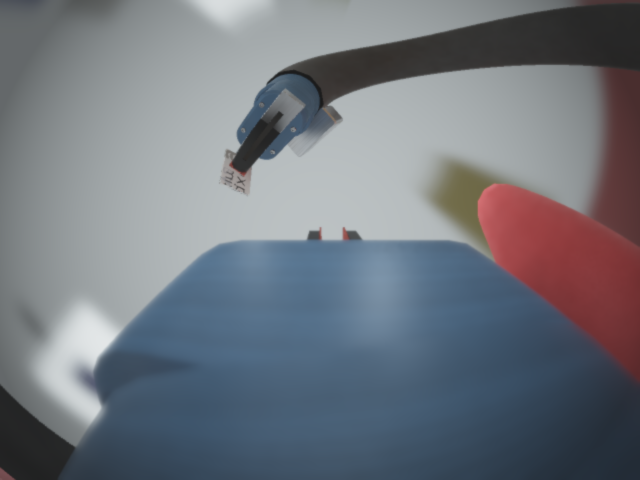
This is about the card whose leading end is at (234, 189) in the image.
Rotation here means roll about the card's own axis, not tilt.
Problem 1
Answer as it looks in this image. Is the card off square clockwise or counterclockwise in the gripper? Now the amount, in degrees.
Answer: 9° clockwise
